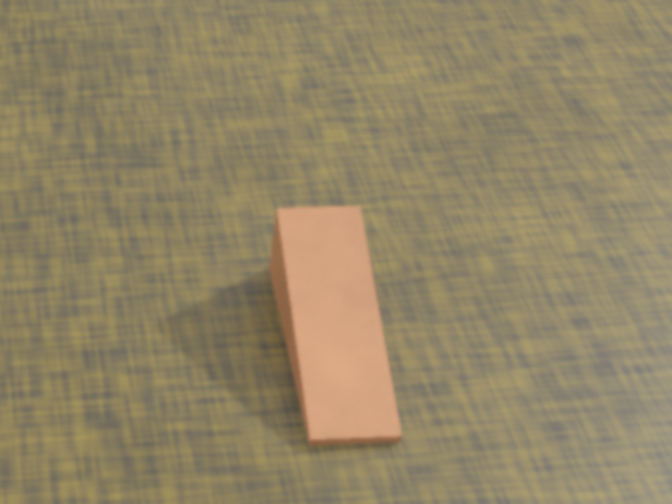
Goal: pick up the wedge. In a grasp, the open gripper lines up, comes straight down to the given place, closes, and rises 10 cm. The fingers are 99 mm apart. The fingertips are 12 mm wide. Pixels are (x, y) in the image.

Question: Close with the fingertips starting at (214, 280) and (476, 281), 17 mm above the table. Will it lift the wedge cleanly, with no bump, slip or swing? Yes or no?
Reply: Yes
